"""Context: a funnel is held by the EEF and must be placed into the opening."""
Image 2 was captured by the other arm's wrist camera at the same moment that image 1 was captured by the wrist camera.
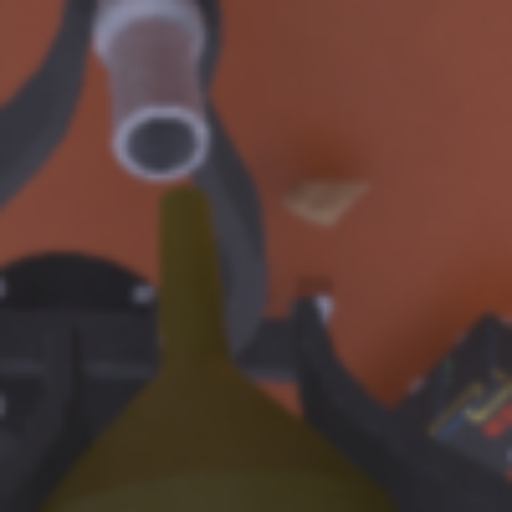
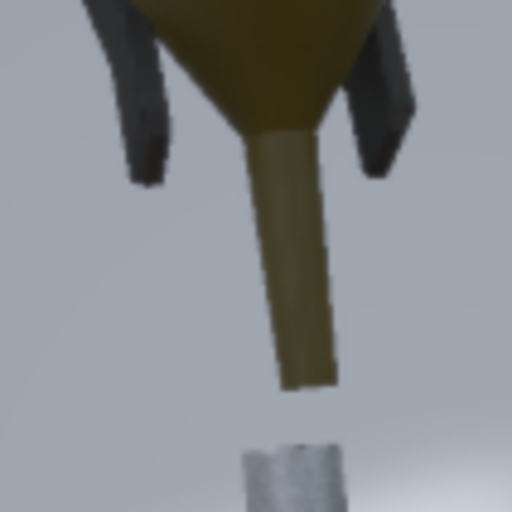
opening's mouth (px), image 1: [162, 145]
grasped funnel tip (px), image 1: [184, 204]
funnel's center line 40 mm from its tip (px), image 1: [202, 440]
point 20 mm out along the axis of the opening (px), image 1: [173, 240]
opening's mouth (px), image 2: [290, 446]
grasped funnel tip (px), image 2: [310, 387]
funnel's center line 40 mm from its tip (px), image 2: [269, 52]
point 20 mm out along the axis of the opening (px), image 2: [273, 289]
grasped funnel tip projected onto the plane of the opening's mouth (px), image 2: [315, 443]
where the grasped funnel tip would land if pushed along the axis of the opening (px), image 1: [179, 172]
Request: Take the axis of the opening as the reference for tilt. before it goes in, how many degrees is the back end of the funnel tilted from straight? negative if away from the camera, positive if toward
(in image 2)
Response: +5°
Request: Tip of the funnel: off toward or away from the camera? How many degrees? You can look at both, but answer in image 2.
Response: Away, 5°
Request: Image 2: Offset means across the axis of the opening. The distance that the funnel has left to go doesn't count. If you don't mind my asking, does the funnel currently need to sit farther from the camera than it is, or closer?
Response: farther
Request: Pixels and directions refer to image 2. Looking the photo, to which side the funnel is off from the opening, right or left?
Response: Right
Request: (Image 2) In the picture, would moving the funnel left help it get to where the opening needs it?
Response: Yes
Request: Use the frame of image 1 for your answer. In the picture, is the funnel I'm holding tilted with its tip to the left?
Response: No
